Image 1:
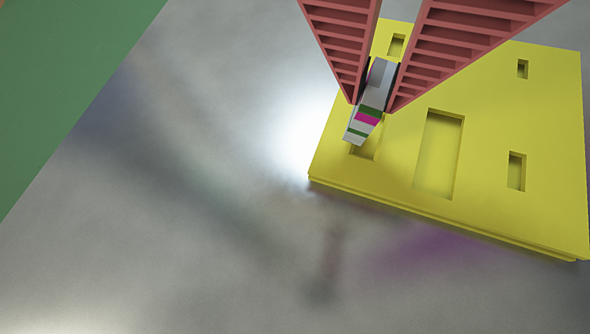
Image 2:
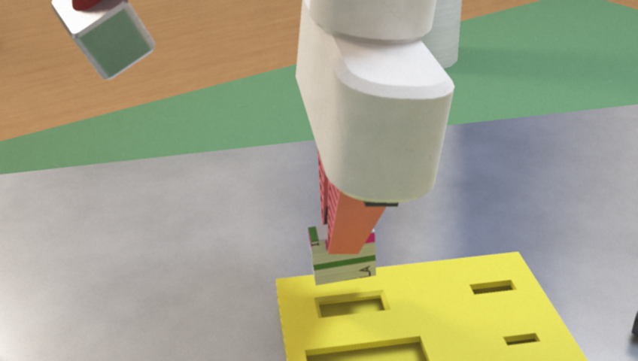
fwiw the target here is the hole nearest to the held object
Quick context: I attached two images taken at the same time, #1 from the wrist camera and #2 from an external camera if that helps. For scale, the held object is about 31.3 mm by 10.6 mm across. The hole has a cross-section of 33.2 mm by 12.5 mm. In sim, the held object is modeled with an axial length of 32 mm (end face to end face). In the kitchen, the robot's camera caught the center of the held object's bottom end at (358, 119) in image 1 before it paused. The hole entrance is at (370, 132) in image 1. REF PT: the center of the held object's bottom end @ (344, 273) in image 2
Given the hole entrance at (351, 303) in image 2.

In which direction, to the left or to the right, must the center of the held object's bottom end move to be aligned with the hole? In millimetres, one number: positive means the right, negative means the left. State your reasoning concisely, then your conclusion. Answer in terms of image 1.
Lower end at (358, 119), hole at (370, 132)
Gap along the axis ≈ 13.4 mm
Pushed straight in, it lands at (355, 131)
Its miss has a component of 13.8 px to the left
Scale that way ≈ 1.69 px/mm
Offset = 13.8 / 1.69 = 8.2 mm
Answer: 8.2
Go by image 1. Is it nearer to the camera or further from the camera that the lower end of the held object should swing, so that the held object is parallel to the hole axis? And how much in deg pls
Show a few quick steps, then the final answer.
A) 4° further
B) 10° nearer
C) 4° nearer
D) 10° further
Lower end at (358, 119)
30 mm back along its center line: (377, 88)
If it were straight, that would be at (367, 82)
The difference has a component of 3.8 px nearer to the camera
At about 1.72 px/mm, that's 3.8 / 1.72 = 2.2 mm
Its tail end leans asin(2.2 / 30) = 4° that way, so its lower end points further from the camera
Answer: C
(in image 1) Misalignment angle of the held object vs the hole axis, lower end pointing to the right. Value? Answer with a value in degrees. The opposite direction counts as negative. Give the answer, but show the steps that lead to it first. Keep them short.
Lower end at (358, 119)
30 mm back along its center line: (377, 88)
If it were straight, that would be at (367, 82)
The difference has a component of 11.0 px to the right
At about 2.22 px/mm, that's 11.0 / 2.22 = 5.0 mm
Its tail end leans asin(5.0 / 30) = 10° that way, so its lower end points to the left
Answer: -10
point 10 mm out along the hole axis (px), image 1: (373, 122)
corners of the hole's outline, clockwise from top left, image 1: (366, 108), (386, 112), (373, 158), (352, 152)
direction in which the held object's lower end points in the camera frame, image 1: [-0.05, 0.30, 0.95]
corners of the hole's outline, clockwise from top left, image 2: (318, 299), (380, 292), (386, 307), (321, 315)
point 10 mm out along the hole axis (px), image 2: (351, 288)
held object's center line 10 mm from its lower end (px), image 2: (343, 260)
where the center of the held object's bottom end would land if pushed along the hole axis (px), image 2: (344, 294)
